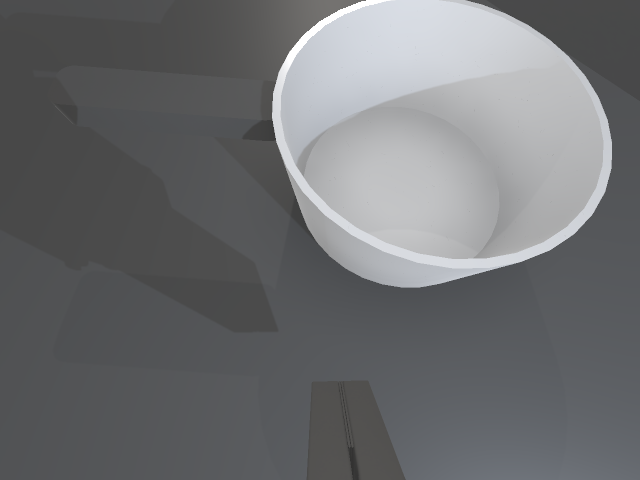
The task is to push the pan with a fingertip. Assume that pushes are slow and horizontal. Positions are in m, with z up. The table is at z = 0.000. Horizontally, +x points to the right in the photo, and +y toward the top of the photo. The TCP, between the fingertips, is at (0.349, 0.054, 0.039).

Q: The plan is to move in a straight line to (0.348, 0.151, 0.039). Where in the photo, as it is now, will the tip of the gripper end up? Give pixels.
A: (333, 184)

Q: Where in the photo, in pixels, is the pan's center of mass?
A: (402, 162)

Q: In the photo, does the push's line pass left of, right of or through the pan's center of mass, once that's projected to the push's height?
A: Left of it

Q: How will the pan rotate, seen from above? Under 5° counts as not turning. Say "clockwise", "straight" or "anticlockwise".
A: clockwise

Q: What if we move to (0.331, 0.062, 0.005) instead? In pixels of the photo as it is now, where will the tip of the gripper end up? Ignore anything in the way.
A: (297, 381)

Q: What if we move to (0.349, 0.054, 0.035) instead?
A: (339, 406)

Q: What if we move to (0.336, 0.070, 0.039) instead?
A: (306, 364)

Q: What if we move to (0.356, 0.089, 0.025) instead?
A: (350, 317)

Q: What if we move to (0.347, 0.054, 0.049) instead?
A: (337, 411)

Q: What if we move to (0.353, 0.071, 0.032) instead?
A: (346, 359)

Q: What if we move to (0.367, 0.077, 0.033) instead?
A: (380, 345)
